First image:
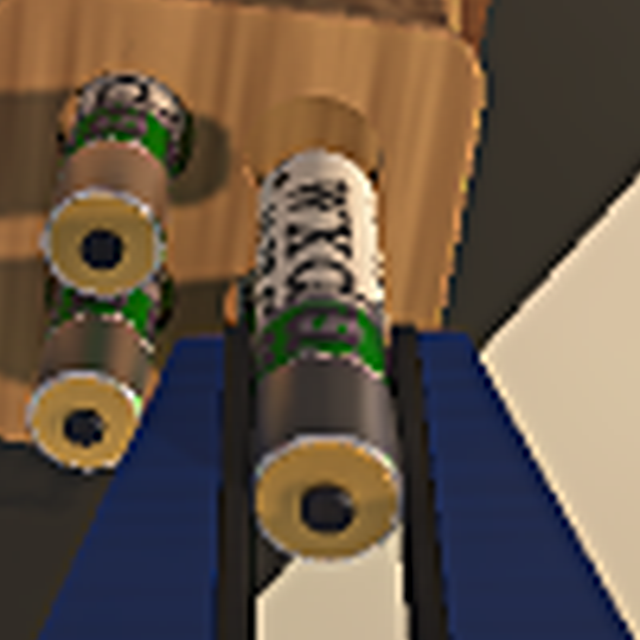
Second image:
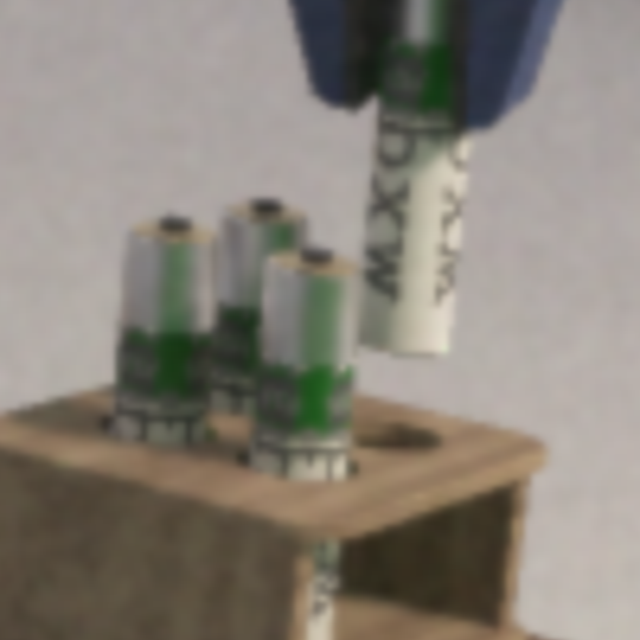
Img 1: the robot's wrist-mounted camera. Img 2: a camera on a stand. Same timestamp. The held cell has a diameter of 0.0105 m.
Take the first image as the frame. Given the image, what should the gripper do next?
It's lined up and straight, so push it straight in.
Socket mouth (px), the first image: [312, 157]
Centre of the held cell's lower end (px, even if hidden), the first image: [316, 200]
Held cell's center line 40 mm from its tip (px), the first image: [325, 466]
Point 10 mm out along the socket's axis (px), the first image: [313, 205]
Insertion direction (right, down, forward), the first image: [0.05, -0.38, 0.92]
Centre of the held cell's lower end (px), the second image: [399, 345]
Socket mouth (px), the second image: [385, 435]
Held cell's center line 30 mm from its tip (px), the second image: [428, 74]
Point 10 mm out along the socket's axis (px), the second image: [394, 348]
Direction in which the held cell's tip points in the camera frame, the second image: [-0.09, 0.94, 0.32]
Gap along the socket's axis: 10.3 mm
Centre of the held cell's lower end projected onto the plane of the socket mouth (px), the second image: [390, 434]
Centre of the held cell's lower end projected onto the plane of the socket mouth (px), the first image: [314, 151]
